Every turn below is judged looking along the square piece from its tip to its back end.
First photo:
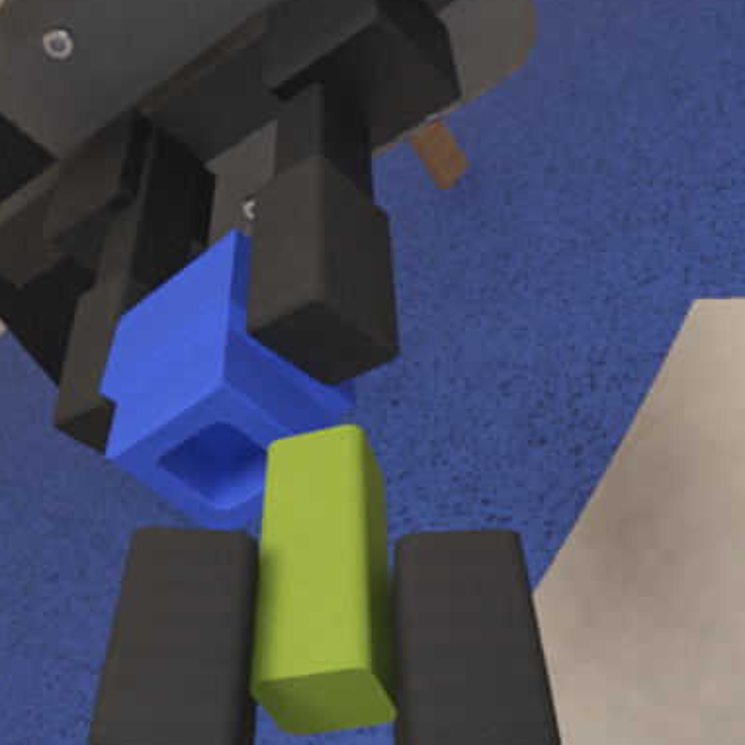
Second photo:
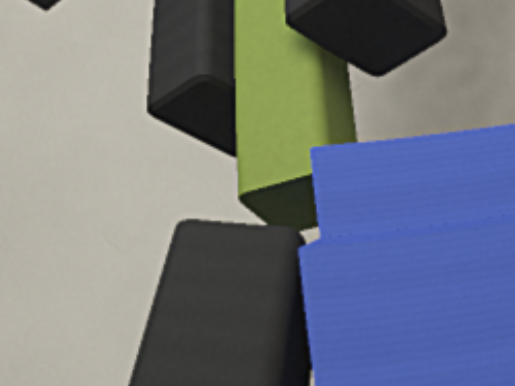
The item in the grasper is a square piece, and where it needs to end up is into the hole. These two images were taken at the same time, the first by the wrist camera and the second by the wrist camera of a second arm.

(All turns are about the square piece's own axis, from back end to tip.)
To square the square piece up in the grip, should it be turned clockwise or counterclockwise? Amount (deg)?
18 degrees counterclockwise

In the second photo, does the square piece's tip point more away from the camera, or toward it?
toward

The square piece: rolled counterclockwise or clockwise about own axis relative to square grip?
clockwise
